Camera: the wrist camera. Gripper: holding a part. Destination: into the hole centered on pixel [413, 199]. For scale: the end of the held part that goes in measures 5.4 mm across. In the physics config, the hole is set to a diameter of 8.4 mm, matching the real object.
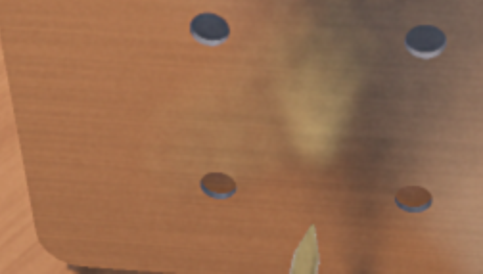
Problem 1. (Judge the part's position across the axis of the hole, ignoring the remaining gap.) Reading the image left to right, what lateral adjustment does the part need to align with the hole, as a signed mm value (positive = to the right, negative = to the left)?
+21.7 mm
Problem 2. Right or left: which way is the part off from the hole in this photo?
It's off to the left.
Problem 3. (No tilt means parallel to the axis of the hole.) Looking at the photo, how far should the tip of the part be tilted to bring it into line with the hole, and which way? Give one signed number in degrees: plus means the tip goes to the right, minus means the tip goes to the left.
-4°
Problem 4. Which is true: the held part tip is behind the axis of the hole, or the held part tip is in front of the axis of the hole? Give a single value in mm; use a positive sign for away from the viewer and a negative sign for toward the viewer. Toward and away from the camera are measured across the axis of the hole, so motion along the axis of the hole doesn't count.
0.3
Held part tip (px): (312, 225)
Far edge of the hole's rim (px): (412, 212)
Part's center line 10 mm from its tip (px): (305, 265)
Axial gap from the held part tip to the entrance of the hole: 8.3 mm
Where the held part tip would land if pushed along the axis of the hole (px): (315, 194)
